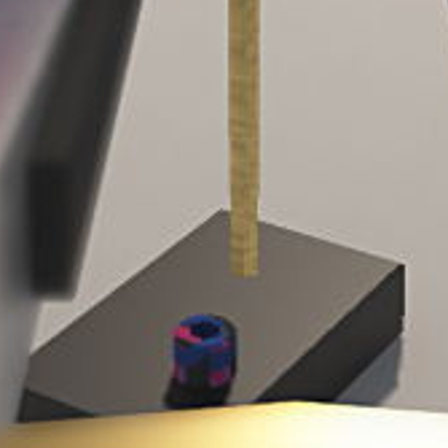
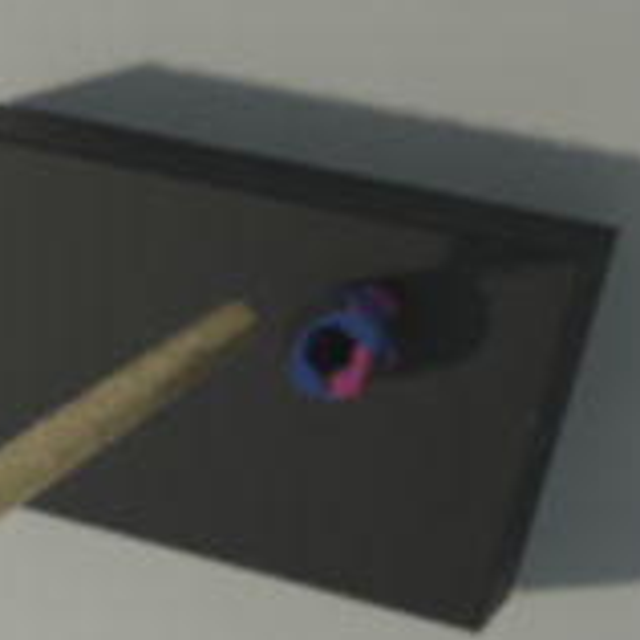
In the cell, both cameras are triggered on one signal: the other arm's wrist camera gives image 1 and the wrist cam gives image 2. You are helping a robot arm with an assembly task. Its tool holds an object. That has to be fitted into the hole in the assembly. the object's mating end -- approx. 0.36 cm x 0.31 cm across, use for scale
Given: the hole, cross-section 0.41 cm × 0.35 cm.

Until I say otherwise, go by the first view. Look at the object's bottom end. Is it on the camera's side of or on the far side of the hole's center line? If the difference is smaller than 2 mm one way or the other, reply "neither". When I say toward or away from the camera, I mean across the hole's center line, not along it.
far side

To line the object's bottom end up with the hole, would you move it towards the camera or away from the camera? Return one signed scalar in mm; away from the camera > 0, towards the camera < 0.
-3.8

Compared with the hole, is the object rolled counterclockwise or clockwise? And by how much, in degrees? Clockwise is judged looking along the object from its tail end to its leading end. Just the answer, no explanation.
0 degrees

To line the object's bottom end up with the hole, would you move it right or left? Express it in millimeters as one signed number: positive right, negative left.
-4.7

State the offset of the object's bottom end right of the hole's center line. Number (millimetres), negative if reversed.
+4.7

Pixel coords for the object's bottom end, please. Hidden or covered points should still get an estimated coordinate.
(244, 271)

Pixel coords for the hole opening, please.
(205, 329)

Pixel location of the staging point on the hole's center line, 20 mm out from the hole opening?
(202, 176)

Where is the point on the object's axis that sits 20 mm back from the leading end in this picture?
(244, 116)

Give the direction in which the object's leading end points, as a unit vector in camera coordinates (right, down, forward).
[-0.01, 0.96, 0.29]

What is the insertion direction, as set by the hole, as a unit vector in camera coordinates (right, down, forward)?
[0.00, 0.95, 0.31]

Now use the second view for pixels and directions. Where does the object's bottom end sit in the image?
(234, 324)

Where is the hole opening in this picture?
(329, 350)

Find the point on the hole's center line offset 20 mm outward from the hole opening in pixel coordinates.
(239, 422)

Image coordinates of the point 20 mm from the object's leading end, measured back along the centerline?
(129, 395)

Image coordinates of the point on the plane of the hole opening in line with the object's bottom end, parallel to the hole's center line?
(259, 307)

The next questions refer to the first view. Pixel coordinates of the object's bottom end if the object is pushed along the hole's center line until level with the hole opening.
(244, 311)
